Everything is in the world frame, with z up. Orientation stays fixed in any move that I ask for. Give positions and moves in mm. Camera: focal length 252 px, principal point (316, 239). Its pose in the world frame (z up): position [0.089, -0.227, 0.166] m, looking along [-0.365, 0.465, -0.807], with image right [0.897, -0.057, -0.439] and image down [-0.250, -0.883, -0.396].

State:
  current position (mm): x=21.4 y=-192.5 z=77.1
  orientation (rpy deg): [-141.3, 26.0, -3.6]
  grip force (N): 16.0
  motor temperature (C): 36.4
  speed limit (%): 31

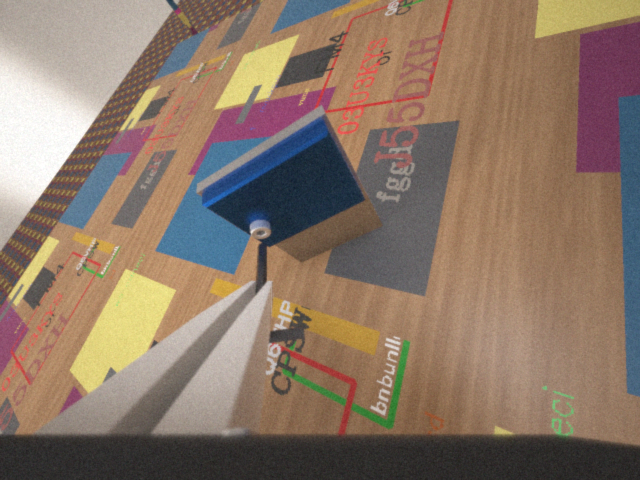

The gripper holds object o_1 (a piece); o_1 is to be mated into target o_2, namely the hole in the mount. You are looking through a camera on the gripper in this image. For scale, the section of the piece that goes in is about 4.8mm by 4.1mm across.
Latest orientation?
[-141.3, 26.0, -3.6]
